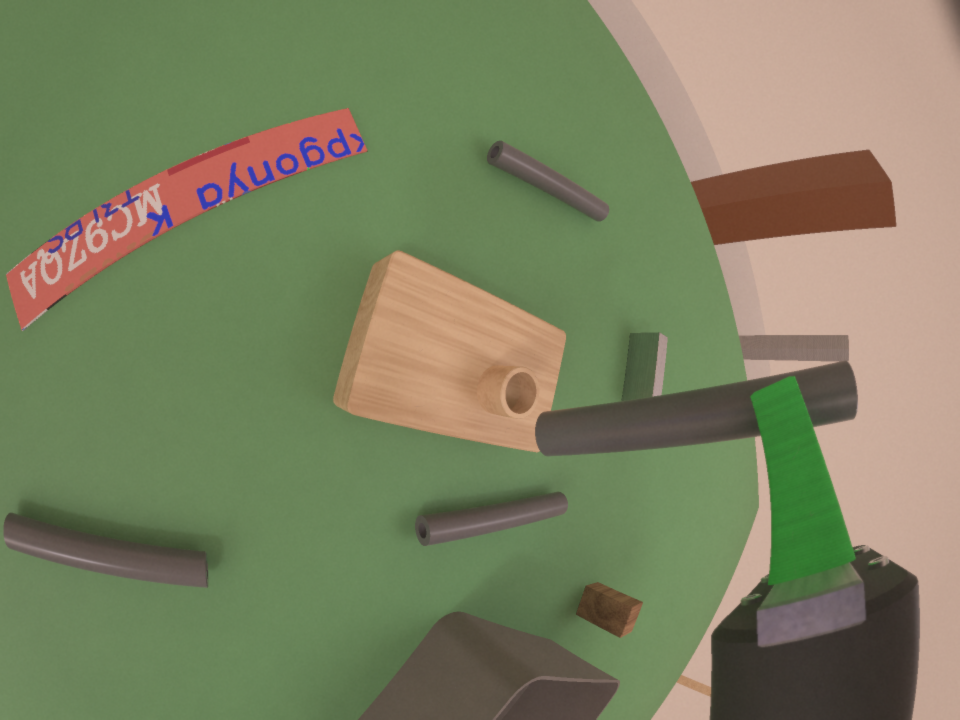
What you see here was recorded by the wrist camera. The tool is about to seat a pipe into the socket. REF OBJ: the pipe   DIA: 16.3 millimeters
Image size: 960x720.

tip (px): [547, 433]
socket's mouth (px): [521, 393]
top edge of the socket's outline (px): [524, 372]
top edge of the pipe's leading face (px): [546, 411]
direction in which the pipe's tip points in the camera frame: [-0.74, 0.18, 0.64]
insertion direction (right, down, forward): [-0.59, -0.02, 0.81]
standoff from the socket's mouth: 31.0 mm
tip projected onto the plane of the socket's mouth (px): [494, 421]
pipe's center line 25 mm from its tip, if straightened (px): [604, 445]
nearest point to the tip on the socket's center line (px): [575, 399]
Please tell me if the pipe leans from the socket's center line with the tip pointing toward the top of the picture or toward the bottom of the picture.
down
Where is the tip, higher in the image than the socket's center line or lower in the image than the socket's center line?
lower
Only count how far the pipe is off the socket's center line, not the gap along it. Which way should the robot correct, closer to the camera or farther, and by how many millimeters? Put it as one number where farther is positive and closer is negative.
+12.5 mm
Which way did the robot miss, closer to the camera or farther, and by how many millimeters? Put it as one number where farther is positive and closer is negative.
-12.5 mm
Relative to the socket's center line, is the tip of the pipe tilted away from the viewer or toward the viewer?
toward
